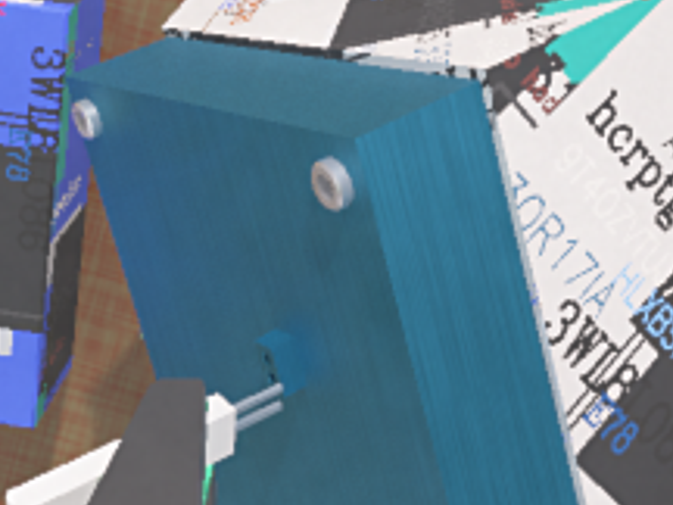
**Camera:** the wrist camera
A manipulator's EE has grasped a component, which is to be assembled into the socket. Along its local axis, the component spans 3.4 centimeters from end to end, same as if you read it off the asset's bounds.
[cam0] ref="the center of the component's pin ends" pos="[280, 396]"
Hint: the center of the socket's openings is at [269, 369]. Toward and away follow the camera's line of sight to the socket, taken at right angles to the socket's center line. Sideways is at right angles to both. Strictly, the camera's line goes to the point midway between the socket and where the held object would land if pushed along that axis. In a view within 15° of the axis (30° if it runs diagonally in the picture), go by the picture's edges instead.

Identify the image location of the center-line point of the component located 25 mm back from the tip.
[89, 489]
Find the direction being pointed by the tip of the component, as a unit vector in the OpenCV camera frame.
[0.73, -0.21, 0.65]
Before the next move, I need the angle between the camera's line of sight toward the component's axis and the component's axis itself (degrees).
61.4°
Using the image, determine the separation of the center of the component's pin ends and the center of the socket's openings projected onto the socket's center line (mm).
0.4 mm
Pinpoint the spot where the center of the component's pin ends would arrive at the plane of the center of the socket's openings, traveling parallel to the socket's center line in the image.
[282, 395]
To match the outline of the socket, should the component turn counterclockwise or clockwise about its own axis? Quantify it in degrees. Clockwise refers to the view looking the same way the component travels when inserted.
Unclear from this view: probably between 12.0° clockwise and 40.0° counterclockwise. A closer look or another angle would help.
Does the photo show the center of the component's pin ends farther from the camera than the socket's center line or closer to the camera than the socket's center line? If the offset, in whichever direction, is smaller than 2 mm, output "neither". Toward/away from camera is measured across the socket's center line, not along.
neither
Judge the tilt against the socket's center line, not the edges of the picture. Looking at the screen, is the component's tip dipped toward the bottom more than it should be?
Yes
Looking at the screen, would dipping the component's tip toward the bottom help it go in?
No
